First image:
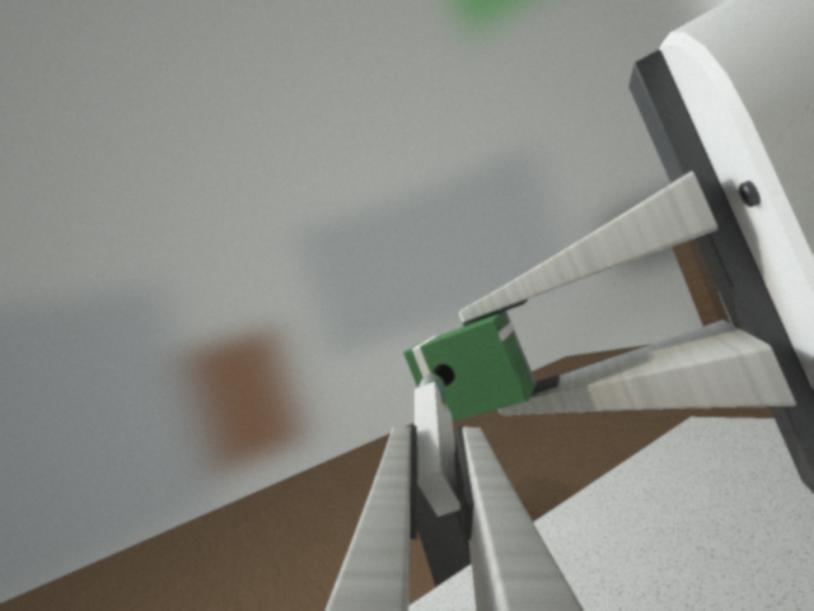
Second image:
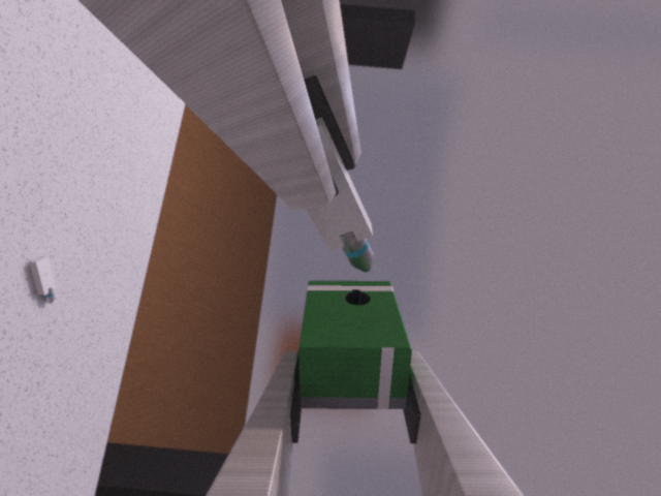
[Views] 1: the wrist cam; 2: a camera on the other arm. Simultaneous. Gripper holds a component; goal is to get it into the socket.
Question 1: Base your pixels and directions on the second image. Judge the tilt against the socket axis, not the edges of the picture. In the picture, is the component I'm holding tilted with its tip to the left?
No

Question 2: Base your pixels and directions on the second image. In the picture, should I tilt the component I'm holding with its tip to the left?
Yes

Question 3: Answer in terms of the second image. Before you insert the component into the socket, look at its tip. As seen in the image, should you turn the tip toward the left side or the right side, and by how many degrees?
The left side, 23 degrees

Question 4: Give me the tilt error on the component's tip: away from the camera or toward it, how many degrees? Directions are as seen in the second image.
Away from the camera, 17°

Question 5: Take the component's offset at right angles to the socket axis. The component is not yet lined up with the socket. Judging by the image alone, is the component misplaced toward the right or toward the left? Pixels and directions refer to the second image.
Toward the right
